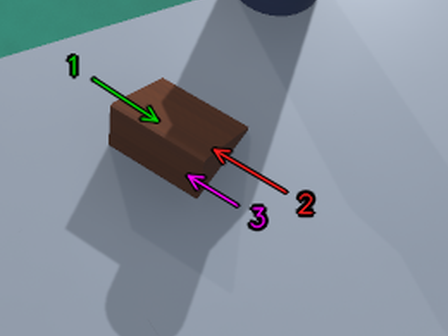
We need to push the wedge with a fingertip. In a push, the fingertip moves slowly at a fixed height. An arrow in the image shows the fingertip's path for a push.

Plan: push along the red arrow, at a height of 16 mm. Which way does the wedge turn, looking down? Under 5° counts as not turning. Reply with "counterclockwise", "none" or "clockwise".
none
